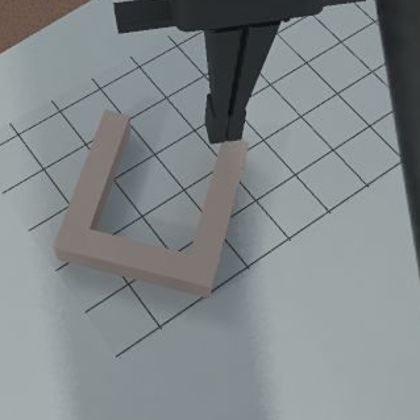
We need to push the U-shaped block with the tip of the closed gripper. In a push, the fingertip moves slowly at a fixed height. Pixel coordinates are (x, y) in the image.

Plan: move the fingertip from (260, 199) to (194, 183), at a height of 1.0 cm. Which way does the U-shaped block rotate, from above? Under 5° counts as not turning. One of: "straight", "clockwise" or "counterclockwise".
counterclockwise
